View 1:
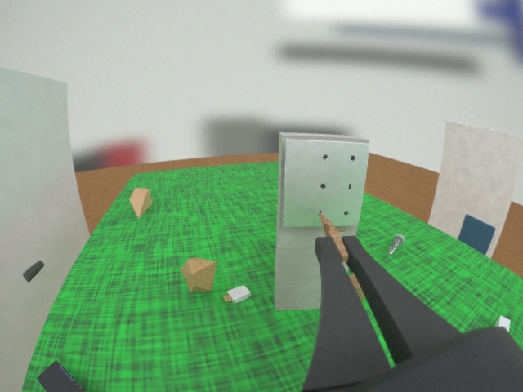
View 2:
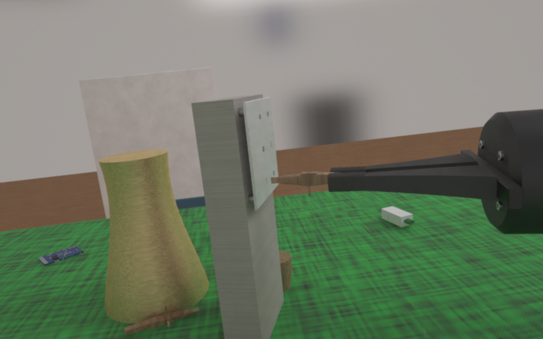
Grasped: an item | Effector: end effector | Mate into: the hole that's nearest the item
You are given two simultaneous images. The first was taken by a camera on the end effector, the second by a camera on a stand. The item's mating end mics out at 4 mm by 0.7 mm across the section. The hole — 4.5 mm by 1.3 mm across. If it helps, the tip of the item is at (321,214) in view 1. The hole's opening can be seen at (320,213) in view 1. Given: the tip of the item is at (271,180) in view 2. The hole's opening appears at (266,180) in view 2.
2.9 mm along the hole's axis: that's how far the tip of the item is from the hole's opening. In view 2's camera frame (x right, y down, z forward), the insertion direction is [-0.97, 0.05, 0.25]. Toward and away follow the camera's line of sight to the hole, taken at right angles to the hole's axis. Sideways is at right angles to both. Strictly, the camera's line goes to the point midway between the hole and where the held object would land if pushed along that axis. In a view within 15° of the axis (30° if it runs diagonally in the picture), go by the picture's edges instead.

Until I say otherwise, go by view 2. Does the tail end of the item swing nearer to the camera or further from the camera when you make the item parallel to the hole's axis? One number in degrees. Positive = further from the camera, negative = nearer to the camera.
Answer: 0.0
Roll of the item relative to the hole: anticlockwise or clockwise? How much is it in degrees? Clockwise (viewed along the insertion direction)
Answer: Unclear from this view: probably between 39.0° clockwise and 6.0° anticlockwise. I'd look again from closer, or from another side.
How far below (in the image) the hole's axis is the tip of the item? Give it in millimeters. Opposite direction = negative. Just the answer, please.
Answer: 0
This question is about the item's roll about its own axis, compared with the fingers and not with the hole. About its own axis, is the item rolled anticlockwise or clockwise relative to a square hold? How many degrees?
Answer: Can't tell exactly from this view: probably between 40.0° clockwise and 5.0° anticlockwise. A closer look or another angle would help.
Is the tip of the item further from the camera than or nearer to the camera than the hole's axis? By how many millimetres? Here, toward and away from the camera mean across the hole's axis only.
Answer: 0 mm
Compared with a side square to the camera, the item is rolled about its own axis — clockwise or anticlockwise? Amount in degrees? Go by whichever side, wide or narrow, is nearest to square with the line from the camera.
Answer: Unclear from this view: somewhere between 51.0° clockwise and 23.0° anticlockwise. A closer look or another angle would help.
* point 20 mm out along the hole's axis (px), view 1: (327,226)
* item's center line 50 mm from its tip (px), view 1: (342,255)
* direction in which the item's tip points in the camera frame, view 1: [0.01, -0.34, 0.94]
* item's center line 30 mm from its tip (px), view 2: (318,178)
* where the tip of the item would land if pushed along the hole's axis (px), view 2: (266,180)
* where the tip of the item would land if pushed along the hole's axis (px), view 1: (320,213)
